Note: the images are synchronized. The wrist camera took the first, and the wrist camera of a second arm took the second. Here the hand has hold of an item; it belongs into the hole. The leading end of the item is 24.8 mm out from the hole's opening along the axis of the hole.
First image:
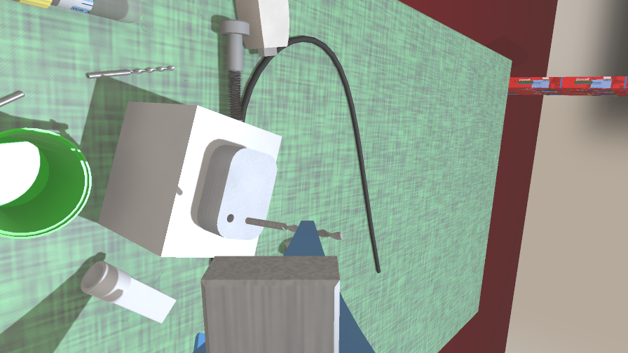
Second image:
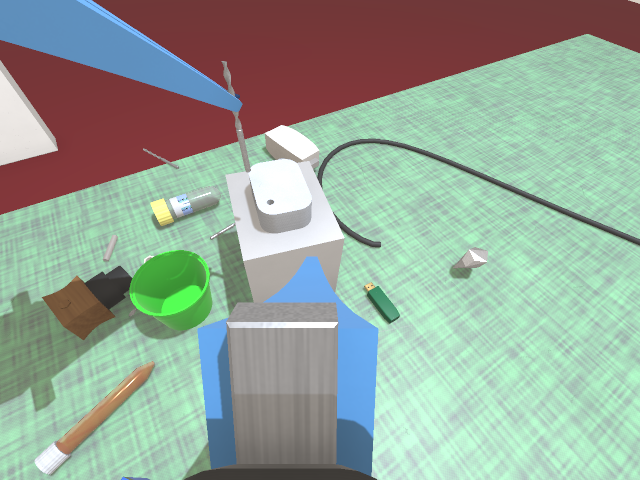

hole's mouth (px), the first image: x=230, y=218
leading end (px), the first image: x=247, y=220
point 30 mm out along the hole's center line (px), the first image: x=267, y=230
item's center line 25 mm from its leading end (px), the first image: x=283, y=226
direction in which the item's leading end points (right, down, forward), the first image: [-0.76, -0.04, 0.65]
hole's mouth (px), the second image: x=270, y=201
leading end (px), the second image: x=248, y=171
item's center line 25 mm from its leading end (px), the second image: x=239, y=131
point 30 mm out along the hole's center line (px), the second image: x=266, y=164
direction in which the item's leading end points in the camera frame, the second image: [0.02, 0.68, 0.73]
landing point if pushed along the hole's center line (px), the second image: x=253, y=201
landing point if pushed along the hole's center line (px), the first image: x=217, y=210
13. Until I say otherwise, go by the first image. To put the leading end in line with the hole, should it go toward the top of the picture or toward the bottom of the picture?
down
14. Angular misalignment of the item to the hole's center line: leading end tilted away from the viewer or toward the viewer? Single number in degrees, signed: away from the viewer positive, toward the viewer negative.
3
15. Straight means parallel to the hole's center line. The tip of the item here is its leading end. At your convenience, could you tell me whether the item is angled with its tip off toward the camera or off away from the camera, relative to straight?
Away
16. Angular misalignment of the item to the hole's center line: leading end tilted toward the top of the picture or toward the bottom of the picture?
down
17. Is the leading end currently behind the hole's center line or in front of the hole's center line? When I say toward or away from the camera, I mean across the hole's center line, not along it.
in front
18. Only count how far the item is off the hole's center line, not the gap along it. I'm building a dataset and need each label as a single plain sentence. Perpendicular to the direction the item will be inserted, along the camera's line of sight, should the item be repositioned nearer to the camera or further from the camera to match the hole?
It should be repositioned further from the camera.
